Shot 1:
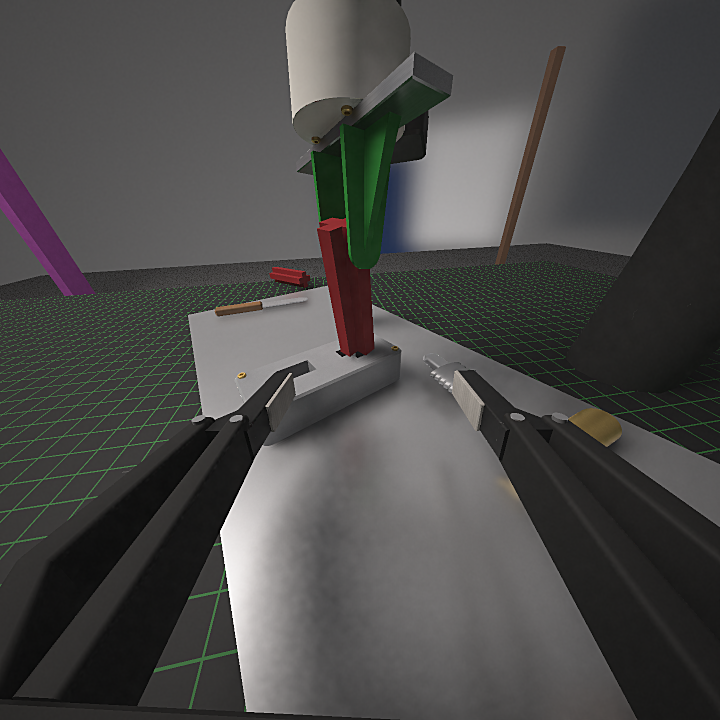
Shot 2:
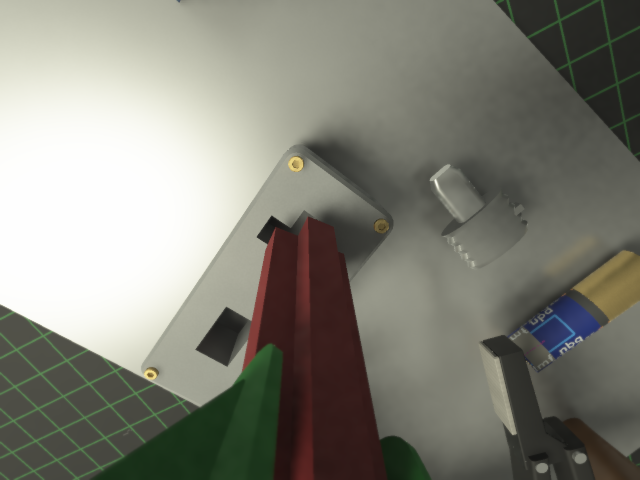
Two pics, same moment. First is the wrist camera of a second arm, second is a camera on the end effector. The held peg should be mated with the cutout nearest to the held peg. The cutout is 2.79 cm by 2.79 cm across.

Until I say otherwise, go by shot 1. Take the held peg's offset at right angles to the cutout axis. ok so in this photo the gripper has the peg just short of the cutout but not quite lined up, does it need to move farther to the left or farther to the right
farther to the left
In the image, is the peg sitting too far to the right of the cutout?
Yes
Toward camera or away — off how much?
2.0 mm toward the camera.
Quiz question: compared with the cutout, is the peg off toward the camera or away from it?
Toward it
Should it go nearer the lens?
No
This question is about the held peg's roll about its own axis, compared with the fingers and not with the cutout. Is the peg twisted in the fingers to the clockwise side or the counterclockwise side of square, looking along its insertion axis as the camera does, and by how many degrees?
the counterclockwise side, 12 degrees
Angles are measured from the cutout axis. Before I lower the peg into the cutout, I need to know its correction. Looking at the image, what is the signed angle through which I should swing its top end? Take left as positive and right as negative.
-4°
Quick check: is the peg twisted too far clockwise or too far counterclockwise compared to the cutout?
counterclockwise
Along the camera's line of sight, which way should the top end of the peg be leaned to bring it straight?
Away from the camera
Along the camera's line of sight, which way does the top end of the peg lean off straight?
Toward the camera
